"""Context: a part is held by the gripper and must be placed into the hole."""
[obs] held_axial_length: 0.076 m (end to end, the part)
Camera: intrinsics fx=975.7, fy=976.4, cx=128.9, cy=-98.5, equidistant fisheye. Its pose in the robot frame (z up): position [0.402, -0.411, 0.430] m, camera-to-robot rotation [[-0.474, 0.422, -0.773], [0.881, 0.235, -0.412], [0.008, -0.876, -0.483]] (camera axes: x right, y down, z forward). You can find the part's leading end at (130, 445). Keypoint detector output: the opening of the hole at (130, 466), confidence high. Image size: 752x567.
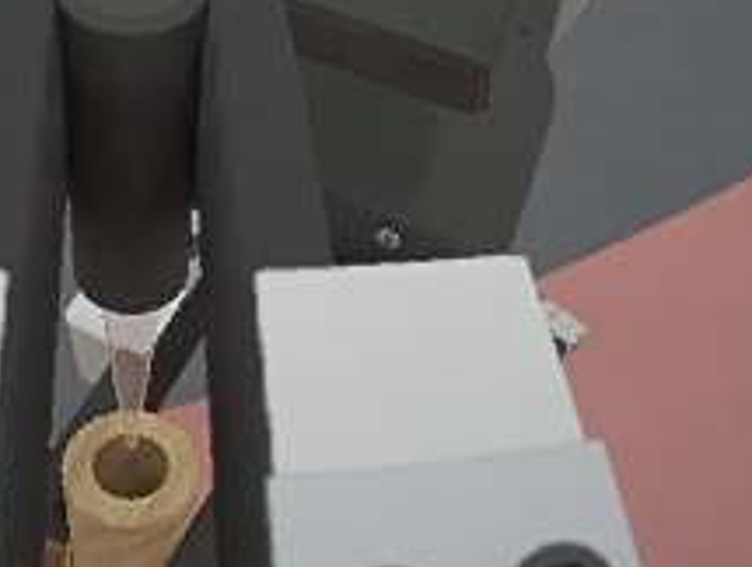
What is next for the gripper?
It's lined up and straight, so guide it straight in.
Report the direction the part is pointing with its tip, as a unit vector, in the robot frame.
[-0.03, -0.01, -1.00]
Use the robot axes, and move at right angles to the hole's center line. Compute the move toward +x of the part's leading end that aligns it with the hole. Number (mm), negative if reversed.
-1
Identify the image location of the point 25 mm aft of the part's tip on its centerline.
(131, 345)
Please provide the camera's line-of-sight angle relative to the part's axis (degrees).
27
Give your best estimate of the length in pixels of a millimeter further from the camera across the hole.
6.1
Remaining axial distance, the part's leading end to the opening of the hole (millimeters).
9 mm
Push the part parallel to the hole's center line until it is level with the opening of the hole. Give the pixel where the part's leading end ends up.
(130, 472)
